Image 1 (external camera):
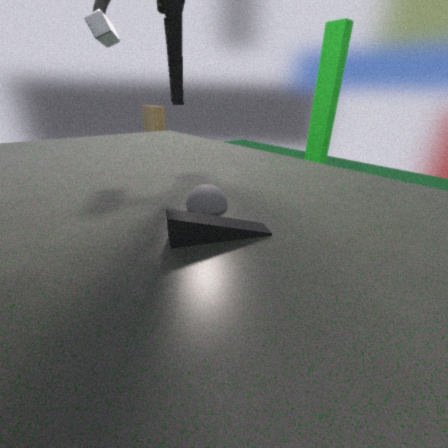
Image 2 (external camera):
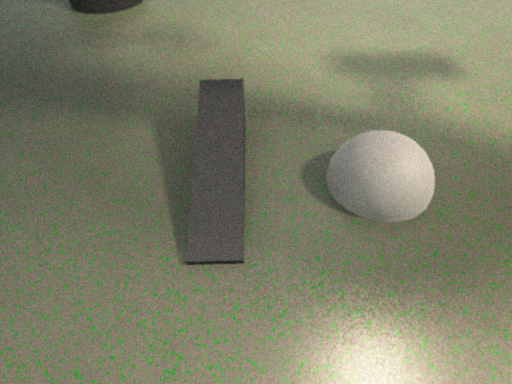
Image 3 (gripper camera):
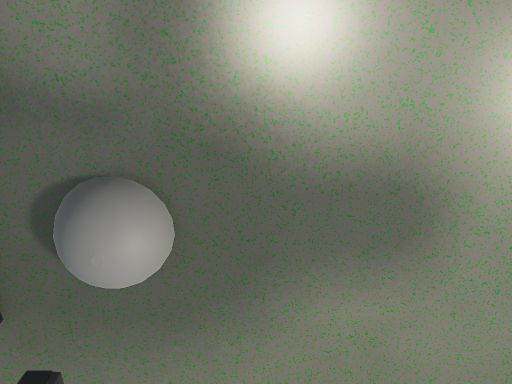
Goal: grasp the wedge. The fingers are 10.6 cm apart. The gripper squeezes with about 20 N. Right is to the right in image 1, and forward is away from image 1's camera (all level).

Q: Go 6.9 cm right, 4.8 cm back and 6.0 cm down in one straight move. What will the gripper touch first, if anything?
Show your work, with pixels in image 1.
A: Path of the gripper's tip: (176, 103) to (221, 151)
Height above the table: 13.3 cm to 7.3 cm
Nothing is in the way.
Answer: Nothing
